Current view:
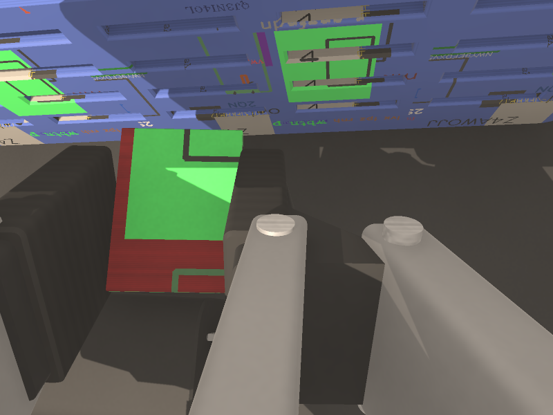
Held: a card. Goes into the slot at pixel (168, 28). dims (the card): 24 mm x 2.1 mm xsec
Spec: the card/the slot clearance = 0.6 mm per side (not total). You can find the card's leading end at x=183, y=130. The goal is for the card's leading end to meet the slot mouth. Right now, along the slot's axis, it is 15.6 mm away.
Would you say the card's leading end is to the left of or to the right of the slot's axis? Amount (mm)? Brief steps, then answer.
Leading end at x=183, y=130, slot at x=168, y=28
Gap along the axis ≈ 15.6 mm
Pushed straight in, it lands at x=187, y=61
Its miss has a component of 22.0 px to the right
Scale that way ≈ 5.23 px/mm
Offset = 22.0 / 5.23 = 4.2 mm
=> Right, 4.2 mm
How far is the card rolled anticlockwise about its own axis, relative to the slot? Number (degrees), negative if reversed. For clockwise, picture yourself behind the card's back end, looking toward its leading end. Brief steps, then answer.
Across its leading end, its midline runs from x=123, y=129 to x=242, y=131
Matched to the slot, that would run from x=126, y=132 to x=241, y=128
So it's rolled about 8° clockwise
=> -8
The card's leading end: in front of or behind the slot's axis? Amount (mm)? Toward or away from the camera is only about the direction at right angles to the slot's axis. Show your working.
Leading end at x=183, y=130, slot at x=168, y=28
Gap along the axis ≈ 15.6 mm
Pushed straight in, it lands at x=187, y=61
Its miss has a component of 29.4 px away from the viewer
Scale that way ≈ 2.9 px/mm
Offset = 29.4 / 2.9 = 10.1 mm
=> Behind, 10.1 mm
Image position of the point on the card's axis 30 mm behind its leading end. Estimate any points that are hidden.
x=173, y=281
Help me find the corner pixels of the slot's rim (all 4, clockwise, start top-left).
x=99, y=28, x=232, y=18, x=236, y=29, x=108, y=38
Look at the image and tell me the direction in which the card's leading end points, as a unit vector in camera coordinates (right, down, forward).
[0.01, -0.97, 0.22]
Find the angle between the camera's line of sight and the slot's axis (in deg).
55 degrees
